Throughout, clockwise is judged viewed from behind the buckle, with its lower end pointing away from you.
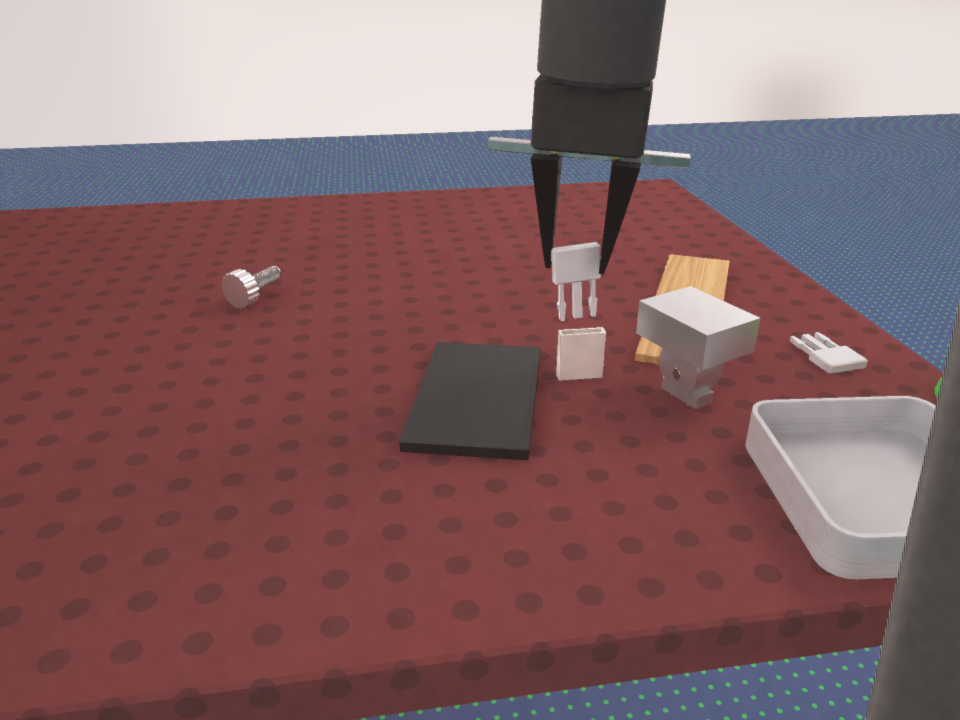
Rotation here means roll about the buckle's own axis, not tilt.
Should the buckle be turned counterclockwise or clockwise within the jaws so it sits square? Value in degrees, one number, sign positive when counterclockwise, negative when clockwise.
-22.5
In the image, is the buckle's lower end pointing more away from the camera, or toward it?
away
